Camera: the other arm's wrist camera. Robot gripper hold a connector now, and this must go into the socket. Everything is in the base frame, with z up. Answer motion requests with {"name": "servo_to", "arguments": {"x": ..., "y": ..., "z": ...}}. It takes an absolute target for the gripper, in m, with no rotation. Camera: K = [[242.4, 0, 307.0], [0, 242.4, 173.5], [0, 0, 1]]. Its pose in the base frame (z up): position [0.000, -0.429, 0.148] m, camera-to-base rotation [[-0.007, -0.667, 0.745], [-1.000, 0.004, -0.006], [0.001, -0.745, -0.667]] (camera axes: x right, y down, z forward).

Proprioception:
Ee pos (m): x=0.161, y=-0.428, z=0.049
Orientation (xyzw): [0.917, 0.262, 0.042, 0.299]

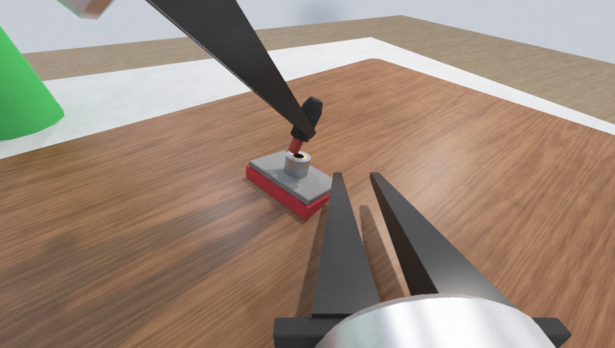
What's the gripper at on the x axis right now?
0.161 m

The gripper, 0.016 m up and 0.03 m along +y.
{"name": "servo_to", "arguments": {"x": 0.161, "y": -0.398, "z": 0.065}}
